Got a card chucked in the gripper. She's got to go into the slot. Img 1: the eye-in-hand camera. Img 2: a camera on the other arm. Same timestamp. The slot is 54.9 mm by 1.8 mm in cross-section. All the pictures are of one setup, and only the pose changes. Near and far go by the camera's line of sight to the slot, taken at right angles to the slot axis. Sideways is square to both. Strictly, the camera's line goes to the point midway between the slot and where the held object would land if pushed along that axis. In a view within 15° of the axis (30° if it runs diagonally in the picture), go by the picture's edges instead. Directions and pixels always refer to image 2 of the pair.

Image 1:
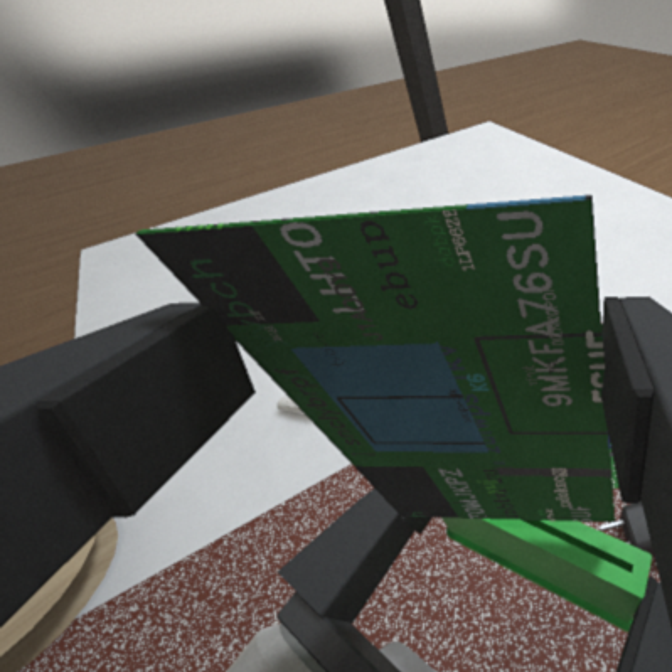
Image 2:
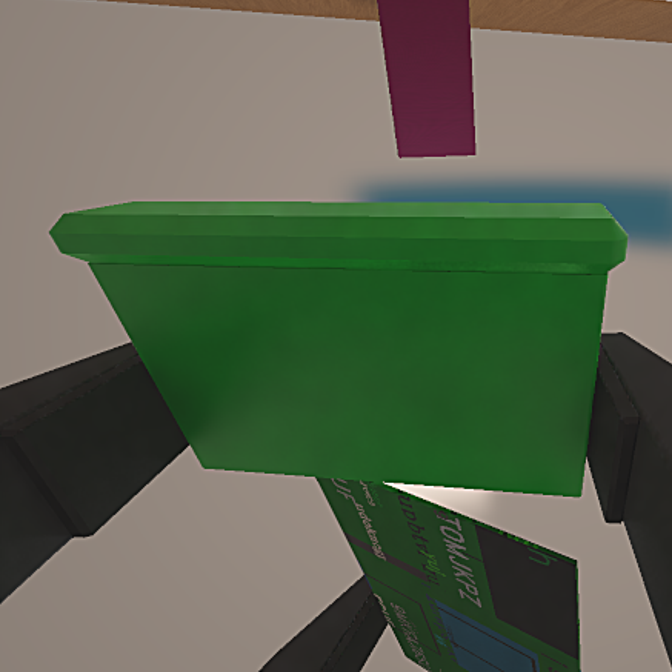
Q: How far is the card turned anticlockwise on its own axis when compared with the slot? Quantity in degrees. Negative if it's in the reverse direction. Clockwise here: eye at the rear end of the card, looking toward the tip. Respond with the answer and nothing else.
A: 19
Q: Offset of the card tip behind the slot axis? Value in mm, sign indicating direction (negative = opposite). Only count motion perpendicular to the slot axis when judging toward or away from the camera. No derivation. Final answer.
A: -5
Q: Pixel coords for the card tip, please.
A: (415, 498)

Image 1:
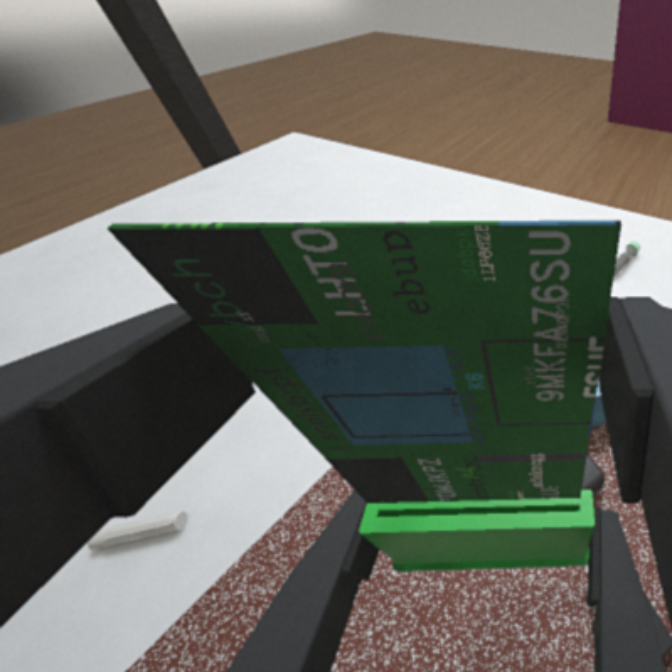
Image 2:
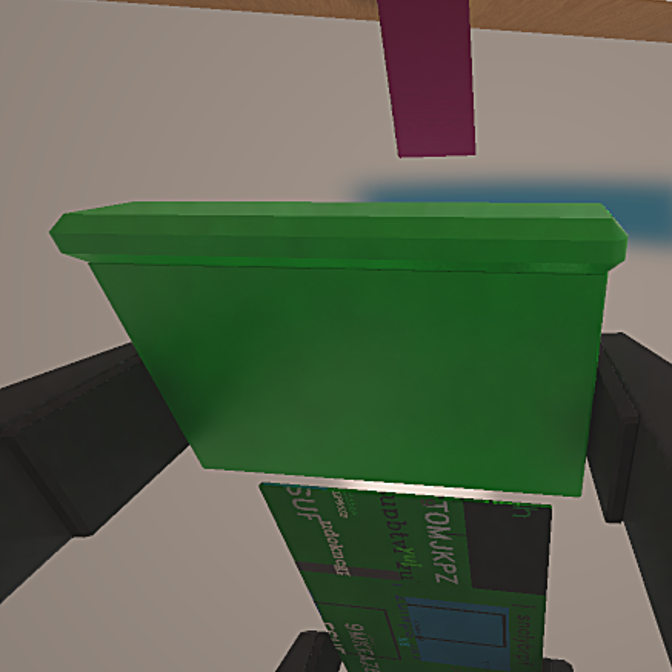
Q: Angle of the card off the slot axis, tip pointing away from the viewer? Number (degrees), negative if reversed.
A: 0
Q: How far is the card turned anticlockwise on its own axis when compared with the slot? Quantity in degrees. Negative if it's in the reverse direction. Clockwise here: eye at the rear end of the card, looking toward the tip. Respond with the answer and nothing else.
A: 0
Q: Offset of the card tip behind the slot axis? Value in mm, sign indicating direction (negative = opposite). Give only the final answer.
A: 0
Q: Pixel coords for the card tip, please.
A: (400, 494)

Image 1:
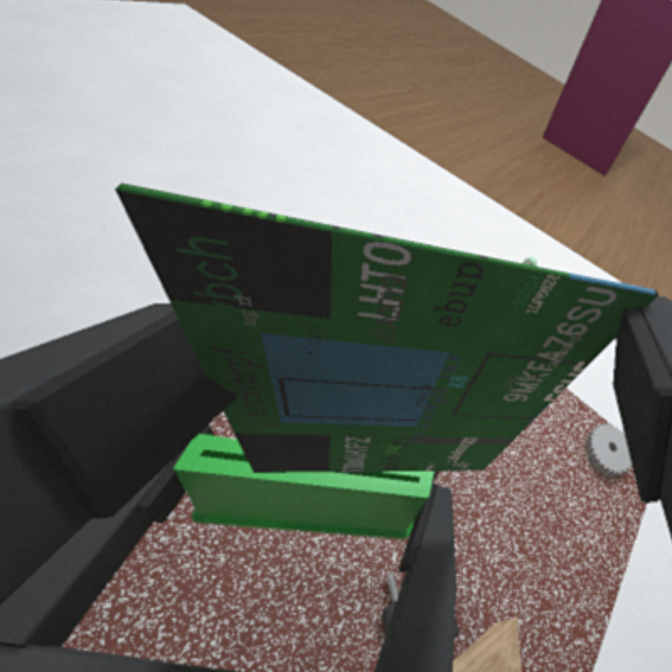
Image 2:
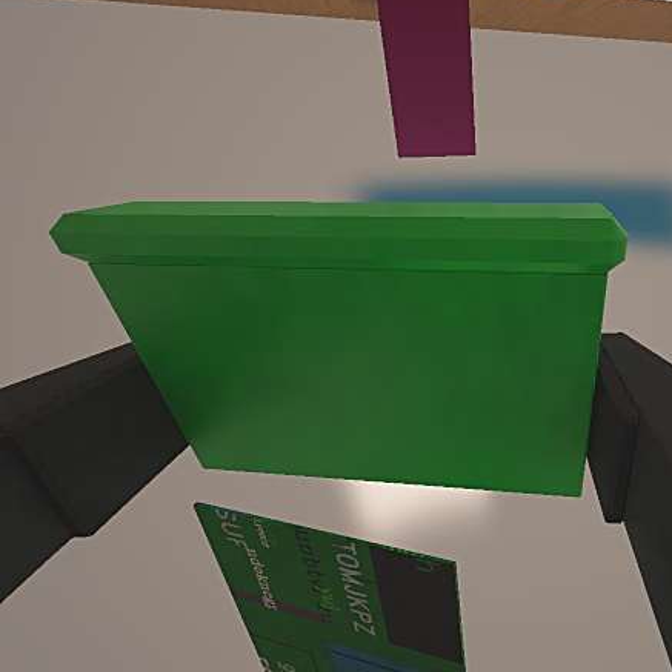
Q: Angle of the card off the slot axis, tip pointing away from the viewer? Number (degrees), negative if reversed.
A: 5
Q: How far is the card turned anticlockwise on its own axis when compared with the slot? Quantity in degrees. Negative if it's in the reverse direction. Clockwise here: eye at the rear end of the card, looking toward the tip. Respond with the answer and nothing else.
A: 7
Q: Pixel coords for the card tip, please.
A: (313, 530)

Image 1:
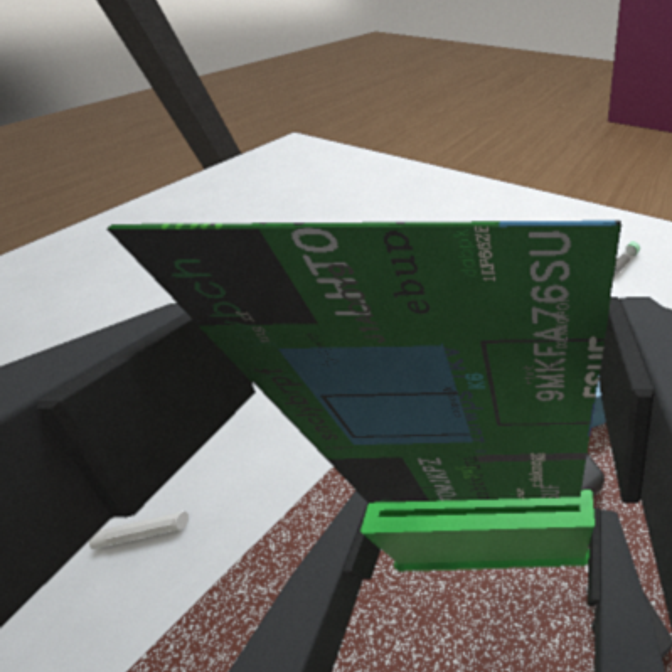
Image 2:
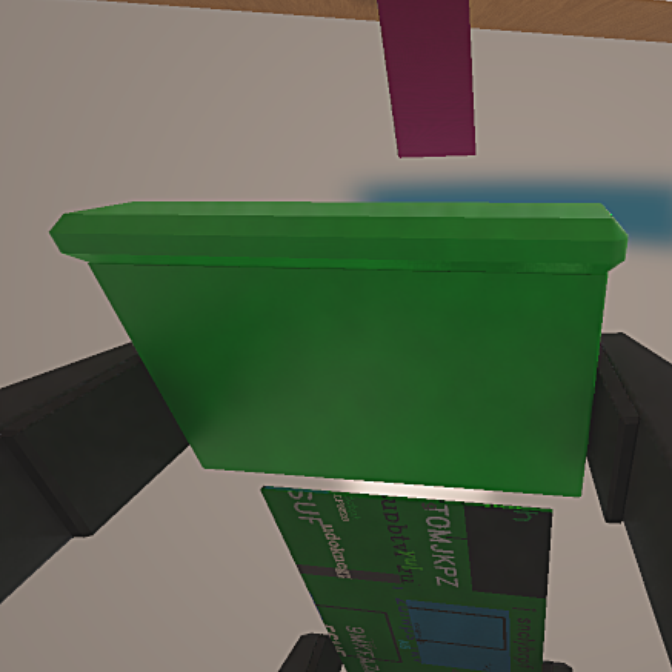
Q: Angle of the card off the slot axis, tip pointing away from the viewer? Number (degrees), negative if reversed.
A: 0
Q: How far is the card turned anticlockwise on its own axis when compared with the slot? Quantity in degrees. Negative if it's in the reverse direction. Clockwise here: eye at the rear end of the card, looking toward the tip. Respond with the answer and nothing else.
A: 0
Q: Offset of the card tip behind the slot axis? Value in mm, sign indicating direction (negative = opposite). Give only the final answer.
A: 0
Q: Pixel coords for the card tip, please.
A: (401, 498)

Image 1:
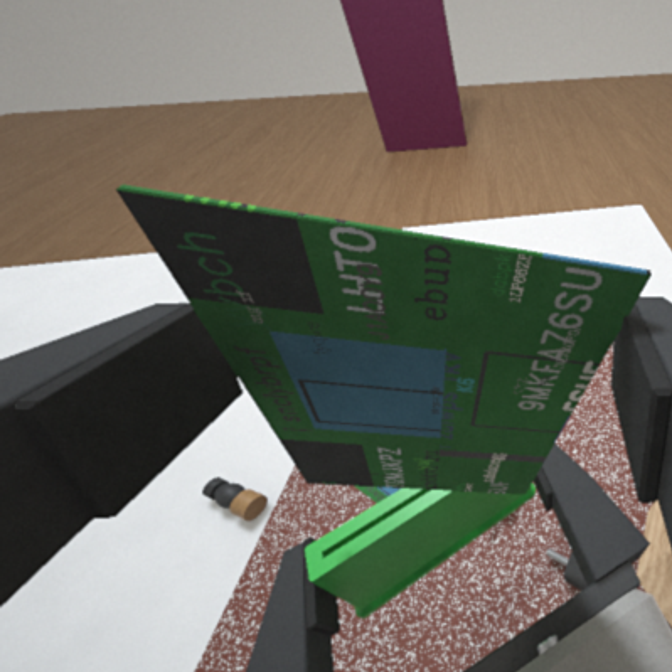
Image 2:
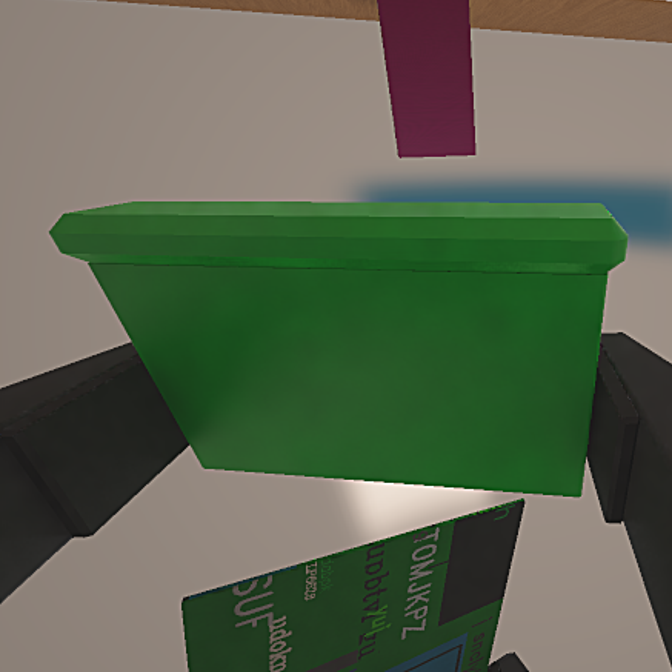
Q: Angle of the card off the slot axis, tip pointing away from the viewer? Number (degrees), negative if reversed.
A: 5
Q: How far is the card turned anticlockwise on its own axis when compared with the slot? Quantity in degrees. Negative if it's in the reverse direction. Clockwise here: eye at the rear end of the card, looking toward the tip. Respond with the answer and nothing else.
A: -32
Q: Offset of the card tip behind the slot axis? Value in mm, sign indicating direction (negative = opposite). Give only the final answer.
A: -4
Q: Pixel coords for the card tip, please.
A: (390, 538)

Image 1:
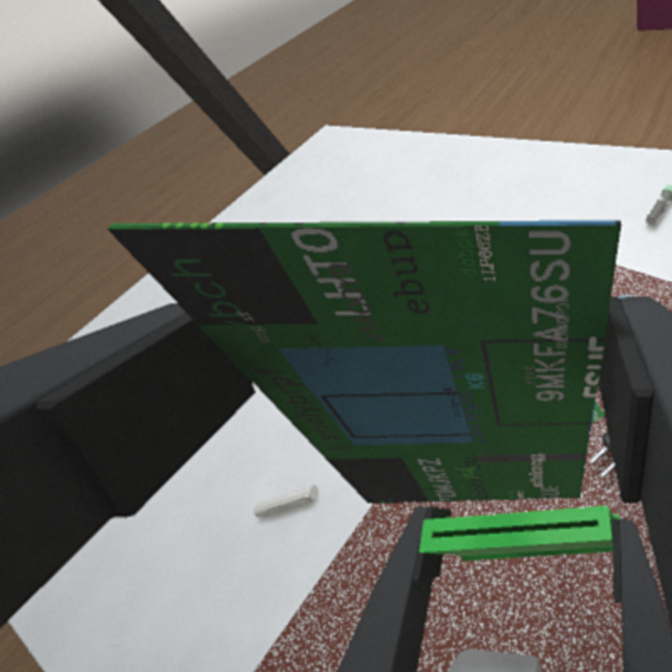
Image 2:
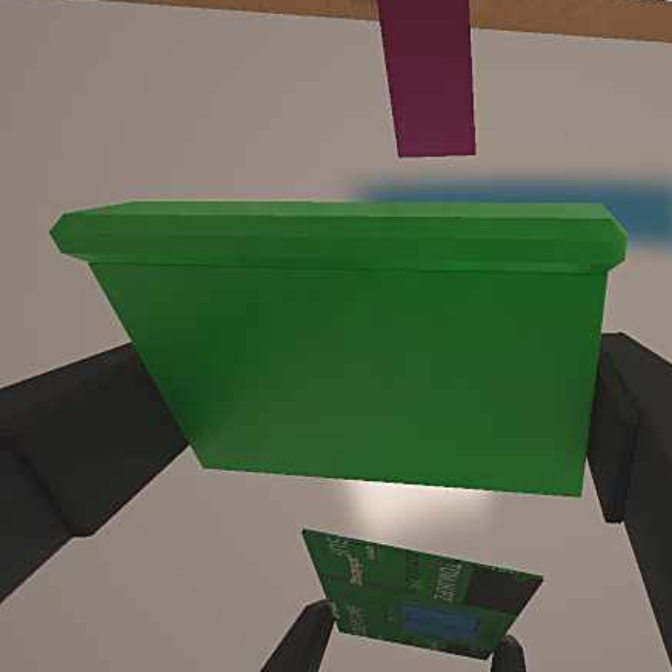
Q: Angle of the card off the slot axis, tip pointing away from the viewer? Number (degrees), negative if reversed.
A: -14
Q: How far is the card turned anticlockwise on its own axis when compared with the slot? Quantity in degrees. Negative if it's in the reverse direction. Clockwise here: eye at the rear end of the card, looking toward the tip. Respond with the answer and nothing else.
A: 0
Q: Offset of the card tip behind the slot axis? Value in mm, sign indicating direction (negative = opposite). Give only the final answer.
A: 3
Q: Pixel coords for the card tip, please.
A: (423, 554)
